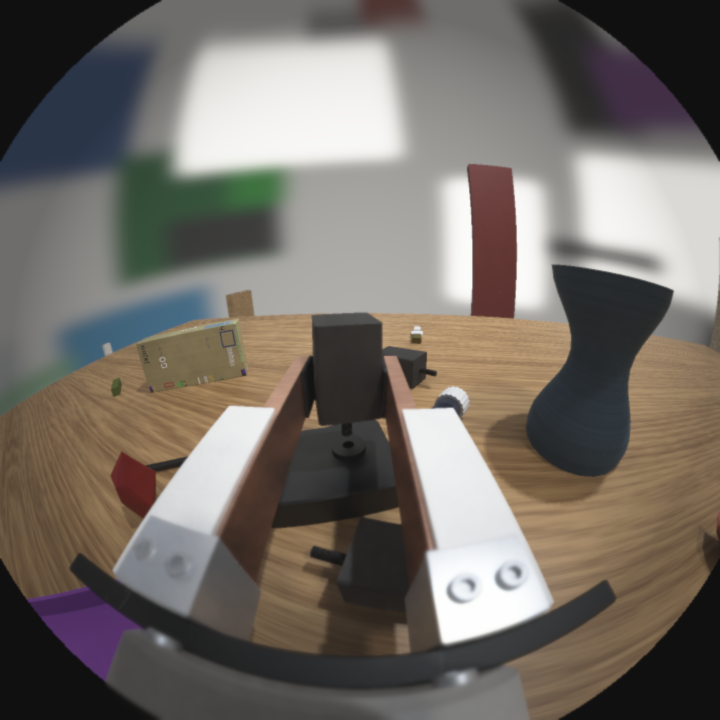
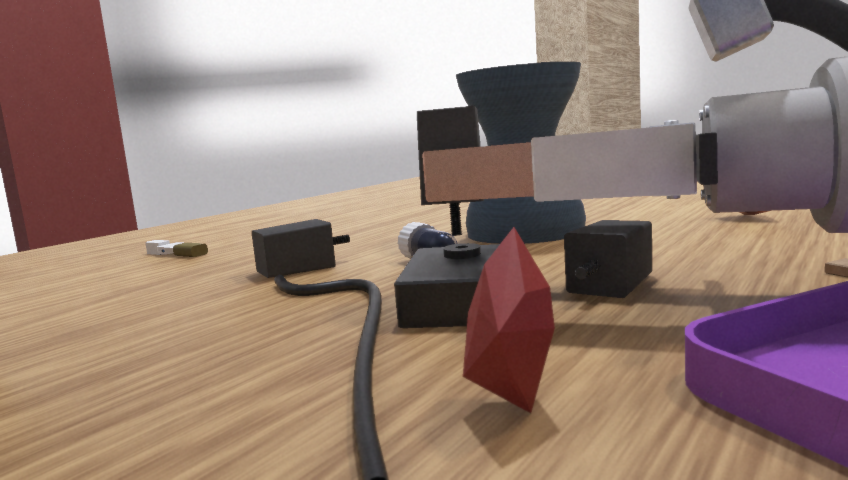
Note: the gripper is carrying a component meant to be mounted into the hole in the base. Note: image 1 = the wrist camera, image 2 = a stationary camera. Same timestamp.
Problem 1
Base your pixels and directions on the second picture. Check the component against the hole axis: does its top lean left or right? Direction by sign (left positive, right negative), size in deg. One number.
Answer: 0
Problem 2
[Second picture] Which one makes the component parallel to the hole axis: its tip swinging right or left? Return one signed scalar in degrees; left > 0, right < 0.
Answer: 0
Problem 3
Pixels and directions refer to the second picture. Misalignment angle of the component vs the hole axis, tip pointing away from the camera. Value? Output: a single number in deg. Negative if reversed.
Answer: -3
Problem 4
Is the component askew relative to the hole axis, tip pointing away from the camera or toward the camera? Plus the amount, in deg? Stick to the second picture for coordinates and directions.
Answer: 3° toward
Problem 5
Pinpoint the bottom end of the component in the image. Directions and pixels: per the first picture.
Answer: (346, 433)
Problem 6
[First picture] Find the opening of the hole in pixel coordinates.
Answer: (348, 444)
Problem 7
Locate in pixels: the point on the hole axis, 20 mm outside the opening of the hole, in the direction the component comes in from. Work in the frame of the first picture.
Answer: (345, 415)
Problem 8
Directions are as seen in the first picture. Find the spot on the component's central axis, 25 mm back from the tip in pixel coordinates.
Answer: (345, 393)
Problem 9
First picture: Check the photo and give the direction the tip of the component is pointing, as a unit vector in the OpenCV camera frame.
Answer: [0.00, 0.94, 0.35]
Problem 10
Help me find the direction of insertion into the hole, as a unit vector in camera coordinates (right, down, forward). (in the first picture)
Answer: [0.05, 0.93, 0.36]
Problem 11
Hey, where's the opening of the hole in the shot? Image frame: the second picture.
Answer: (461, 246)
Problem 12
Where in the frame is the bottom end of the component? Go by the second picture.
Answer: (456, 235)
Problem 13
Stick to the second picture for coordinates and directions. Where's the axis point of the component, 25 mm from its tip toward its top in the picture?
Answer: (453, 186)
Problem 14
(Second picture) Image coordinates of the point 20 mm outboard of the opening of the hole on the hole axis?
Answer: (459, 208)
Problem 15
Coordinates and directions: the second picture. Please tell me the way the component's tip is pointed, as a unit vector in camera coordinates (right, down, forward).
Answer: [0.08, 0.99, 0.13]
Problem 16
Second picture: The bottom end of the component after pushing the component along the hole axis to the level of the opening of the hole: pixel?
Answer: (457, 247)
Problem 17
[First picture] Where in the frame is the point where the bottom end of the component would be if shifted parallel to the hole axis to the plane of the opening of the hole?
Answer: (347, 442)
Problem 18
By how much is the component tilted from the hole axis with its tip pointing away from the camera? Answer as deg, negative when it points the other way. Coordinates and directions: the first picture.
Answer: -1
